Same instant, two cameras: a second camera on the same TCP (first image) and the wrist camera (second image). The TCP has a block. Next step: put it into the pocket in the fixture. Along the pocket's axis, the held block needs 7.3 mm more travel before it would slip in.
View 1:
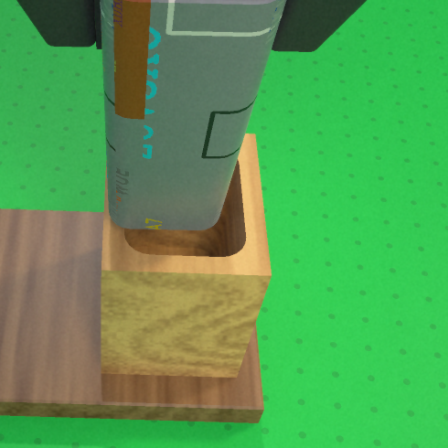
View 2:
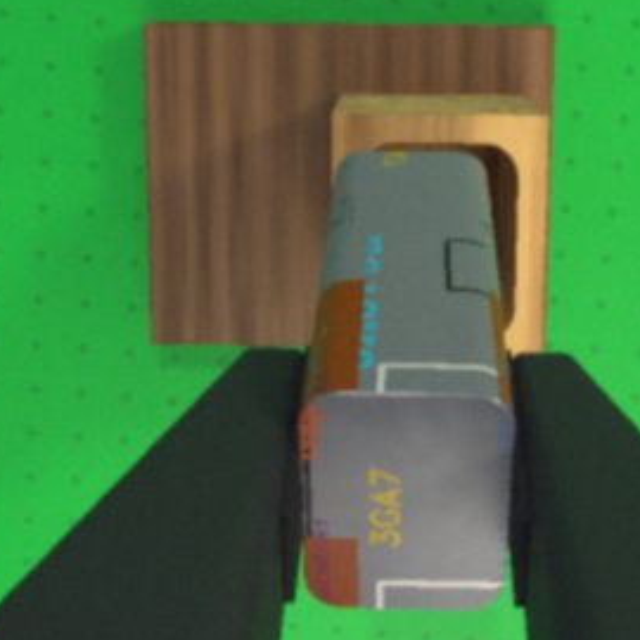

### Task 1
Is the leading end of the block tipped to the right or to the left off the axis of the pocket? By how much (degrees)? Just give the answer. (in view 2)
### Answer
Right, 1°
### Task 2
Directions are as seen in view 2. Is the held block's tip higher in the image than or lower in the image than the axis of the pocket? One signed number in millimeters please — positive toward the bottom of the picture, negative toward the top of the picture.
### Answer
-2.0
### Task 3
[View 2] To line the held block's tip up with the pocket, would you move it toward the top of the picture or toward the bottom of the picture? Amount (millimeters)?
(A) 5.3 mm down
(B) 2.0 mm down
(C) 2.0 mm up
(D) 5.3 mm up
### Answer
B
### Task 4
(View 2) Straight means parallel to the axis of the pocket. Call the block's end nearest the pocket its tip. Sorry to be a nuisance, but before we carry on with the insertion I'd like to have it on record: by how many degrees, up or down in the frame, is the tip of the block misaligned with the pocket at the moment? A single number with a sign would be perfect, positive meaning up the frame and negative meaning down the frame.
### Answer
+17°
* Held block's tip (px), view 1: (164, 163)
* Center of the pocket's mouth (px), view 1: (183, 197)
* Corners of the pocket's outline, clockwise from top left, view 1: (126, 142), (237, 146), (248, 258), (123, 253)
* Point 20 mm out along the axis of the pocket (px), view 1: (195, 120)
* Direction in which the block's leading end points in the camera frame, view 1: [0.00, 0.25, 0.97]
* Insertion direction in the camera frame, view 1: [-0.03, 0.52, 0.85]
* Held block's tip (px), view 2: (409, 240)
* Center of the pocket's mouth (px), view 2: (438, 243)
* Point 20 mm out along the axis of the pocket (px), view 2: (443, 271)
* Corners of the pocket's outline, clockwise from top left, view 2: (359, 141), (519, 143), (514, 342), (358, 341)
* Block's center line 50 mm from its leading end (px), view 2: (406, 444)
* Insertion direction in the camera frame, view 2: [-0.01, -0.17, 0.99]
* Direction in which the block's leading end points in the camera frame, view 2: [0.02, -0.45, 0.89]
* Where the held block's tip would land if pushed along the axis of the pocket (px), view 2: (409, 231)
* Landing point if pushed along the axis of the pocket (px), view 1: (162, 189)
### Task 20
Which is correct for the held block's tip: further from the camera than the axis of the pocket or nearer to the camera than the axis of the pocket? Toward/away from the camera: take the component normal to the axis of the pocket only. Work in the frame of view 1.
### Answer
Further
